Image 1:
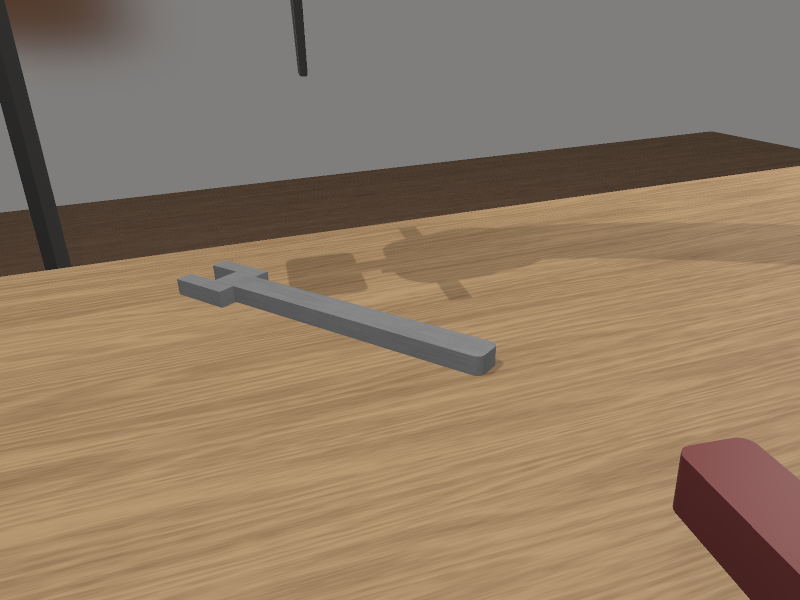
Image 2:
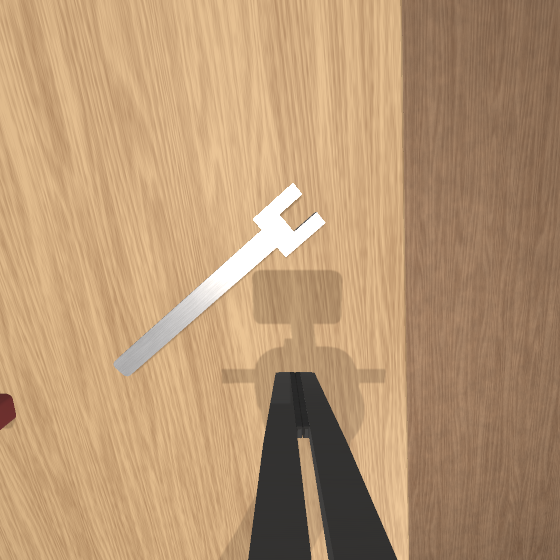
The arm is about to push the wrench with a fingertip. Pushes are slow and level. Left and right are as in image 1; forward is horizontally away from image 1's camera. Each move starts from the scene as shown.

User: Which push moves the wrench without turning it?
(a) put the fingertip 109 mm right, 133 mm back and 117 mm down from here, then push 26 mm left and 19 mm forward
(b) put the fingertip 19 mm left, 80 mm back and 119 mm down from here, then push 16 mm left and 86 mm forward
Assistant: (a)

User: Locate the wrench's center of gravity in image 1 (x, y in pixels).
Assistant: (311, 308)

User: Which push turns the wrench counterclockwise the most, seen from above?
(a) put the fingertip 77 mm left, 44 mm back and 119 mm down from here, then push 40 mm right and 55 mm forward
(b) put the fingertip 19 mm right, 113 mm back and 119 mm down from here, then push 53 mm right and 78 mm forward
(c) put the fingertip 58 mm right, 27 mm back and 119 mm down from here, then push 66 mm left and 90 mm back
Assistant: (b)

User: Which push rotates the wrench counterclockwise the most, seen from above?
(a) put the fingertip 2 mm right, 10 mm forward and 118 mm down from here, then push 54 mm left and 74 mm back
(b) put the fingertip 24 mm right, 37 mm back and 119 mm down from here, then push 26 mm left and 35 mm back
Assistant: (a)
